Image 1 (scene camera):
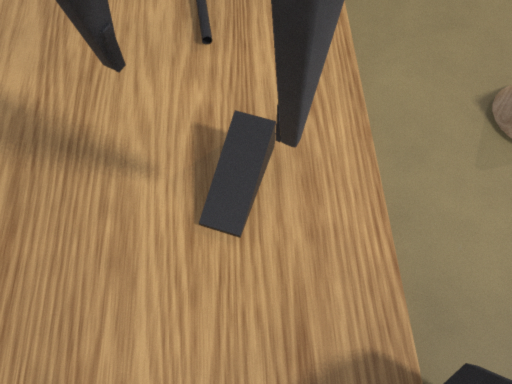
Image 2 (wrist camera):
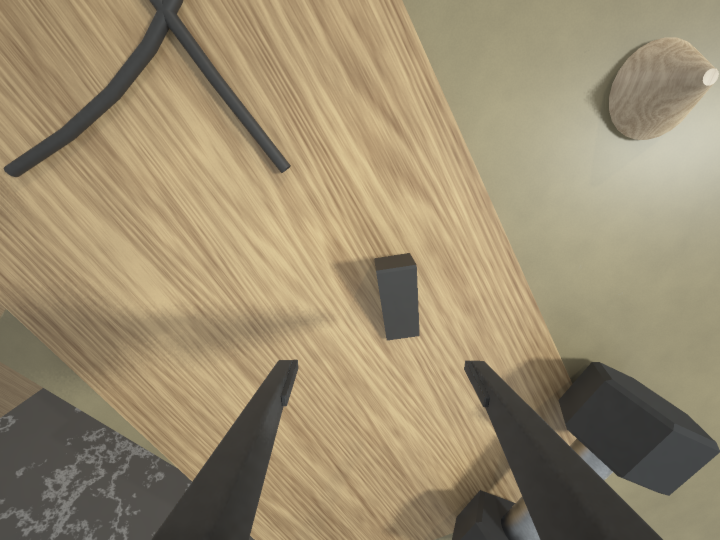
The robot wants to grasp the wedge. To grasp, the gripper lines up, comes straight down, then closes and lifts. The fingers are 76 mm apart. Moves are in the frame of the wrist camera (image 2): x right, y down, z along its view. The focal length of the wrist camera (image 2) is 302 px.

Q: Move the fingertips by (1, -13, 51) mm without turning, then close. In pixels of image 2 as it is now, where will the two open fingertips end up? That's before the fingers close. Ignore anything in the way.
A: (317, 317) and (438, 317)

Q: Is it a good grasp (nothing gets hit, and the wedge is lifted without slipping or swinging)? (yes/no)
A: no

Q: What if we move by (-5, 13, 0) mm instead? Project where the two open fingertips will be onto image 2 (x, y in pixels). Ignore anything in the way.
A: (288, 392) and (454, 393)

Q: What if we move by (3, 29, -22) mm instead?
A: (294, 456) and (491, 457)

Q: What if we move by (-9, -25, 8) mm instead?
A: (282, 306) and (439, 307)

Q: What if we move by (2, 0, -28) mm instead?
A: (289, 385) and (496, 386)

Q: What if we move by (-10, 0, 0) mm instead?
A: (277, 363) and (443, 364)

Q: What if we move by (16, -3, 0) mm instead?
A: (334, 357) and (499, 358)

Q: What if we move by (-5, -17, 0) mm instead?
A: (286, 325) and (452, 326)
